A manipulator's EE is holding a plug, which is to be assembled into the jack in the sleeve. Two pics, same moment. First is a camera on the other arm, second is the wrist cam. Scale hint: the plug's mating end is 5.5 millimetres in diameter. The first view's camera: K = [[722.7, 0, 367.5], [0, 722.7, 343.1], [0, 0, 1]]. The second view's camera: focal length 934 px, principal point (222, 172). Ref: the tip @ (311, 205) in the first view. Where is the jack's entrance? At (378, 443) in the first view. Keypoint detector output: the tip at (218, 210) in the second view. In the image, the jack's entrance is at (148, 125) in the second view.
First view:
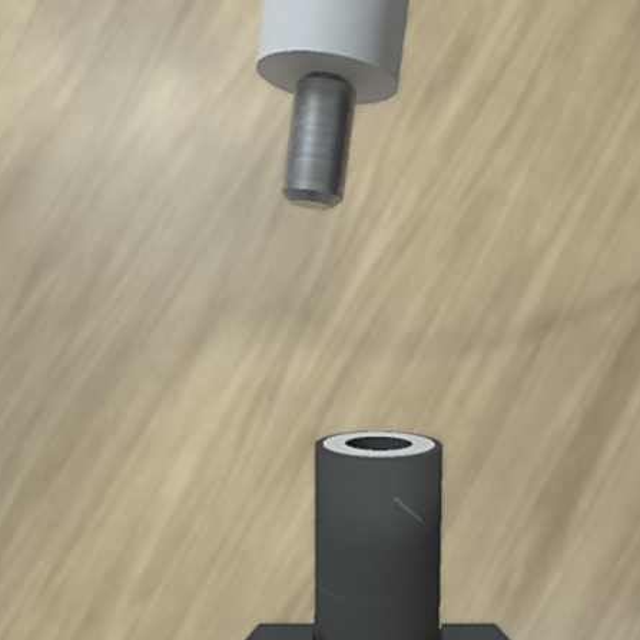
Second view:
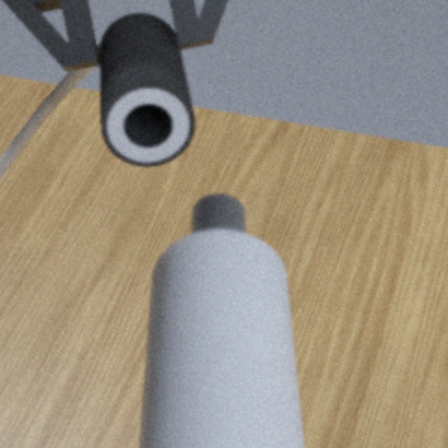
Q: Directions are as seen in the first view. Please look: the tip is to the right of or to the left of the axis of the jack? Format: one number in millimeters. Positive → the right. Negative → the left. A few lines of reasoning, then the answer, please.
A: Tip at (311, 205), jack at (378, 443)
Gap along the axis ≈ 20.9 mm
Pushed straight in, it lands at (310, 442)
Its miss has a component of 67.9 px to the left
Scale that way ≈ 11.2 px/mm
Offset = 67.9 / 11.2 = 6.1 mm
Final answer: -6.1
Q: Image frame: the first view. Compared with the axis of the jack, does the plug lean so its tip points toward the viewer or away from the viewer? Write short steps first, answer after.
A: If it were straight, the plug would be seen about 96° from end-on
It's seen about 100° from end-on
Its tail end leans 100 - 96 = 4° away from the viewer, so its tip points toward the viewer
Final answer: toward
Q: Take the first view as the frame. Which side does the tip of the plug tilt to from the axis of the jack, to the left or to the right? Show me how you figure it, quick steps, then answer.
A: Tip at (311, 205)
10 mm back along its center line: (326, 91)
If it were straight, that would be at (311, 88)
The difference has a component of 14.1 px to the right
At about 11.56 px/mm, that's 14.1 / 11.56 = 1.2 mm
Its tail end leans asin(1.2 / 10) = 7° that way, so its tip points to the left
Final answer: left
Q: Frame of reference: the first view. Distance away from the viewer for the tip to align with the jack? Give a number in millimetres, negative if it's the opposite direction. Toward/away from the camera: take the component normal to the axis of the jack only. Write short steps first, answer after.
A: The first view: tip at (311, 205), jack at (378, 443)
The second view: tip at (218, 210), jack at (148, 125)
Let g be the gap along the axis, d the offset away from the first view's camera, and s the offset to the right in the first view
s ≈ -6.1 mm
In the first view it looks 20.5 mm out along the axis: 0.98 g + 0.22 d + 0.01 s = 20.5
In the second view it looks 9.3 mm out along the axis: 0.45 g + 0.89 d + 0.11 s = 9.3
Solving: g = 20.8 mm, d = 0.7 mm
Final answer: -0.7
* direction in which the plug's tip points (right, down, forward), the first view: [-0.13, 0.99, 0.01]
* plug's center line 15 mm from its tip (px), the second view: (219, 312)
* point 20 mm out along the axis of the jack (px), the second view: (158, 213)
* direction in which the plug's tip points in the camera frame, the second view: [-0.01, -0.57, 0.82]
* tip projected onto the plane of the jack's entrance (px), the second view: (198, 118)
